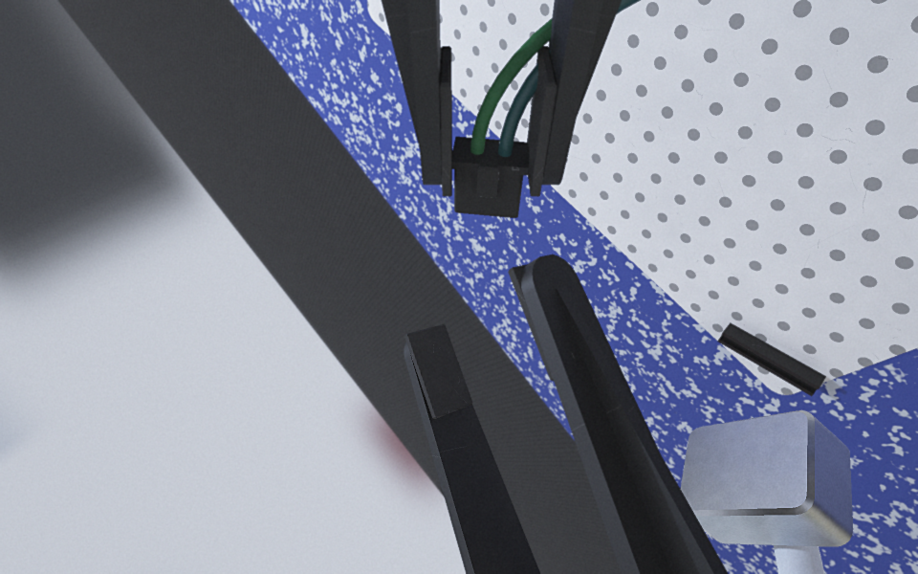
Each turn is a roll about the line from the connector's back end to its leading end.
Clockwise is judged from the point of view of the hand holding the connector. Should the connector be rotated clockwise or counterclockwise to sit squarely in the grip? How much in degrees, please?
counterclockwise, 7.5°
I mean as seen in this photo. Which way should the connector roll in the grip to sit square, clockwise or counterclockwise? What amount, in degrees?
counterclockwise, 7.5°
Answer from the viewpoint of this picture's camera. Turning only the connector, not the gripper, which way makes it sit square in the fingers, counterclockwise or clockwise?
counterclockwise
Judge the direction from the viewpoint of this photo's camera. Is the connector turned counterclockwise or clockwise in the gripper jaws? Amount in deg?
clockwise, 7.5°
